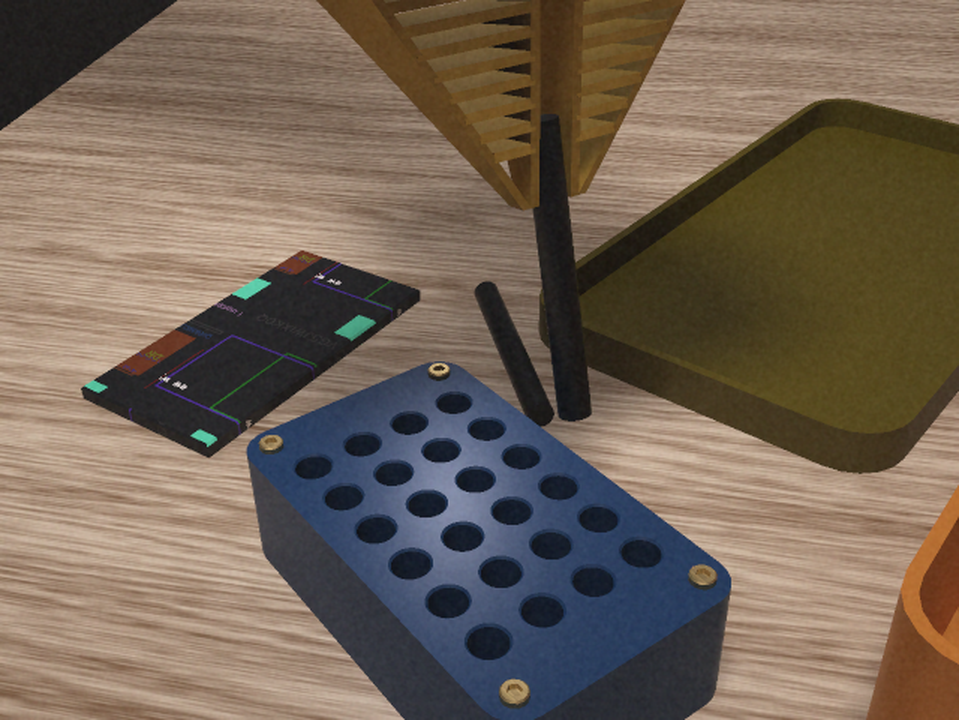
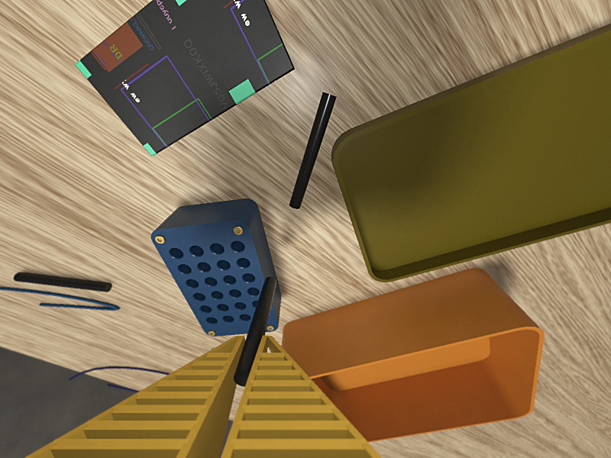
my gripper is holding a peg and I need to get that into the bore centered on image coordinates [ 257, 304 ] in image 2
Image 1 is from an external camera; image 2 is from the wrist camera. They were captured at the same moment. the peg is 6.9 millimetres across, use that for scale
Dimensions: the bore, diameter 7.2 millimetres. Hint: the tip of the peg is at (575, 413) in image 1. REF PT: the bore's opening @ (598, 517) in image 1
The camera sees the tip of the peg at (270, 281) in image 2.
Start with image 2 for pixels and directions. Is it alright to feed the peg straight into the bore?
No. Tilt the peg's tail end 3° right and 13° farther from the camera, pivoting on its tip. Shift the peg 4.9 mm left and 26.1 mm farther from the camera. Then guide it straight in.
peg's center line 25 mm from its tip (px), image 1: (561, 298)
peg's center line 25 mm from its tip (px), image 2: (262, 309)
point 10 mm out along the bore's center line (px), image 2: (255, 318)
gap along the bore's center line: 4.5 mm
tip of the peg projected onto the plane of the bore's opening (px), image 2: (271, 276)
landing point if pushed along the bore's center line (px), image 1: (574, 431)
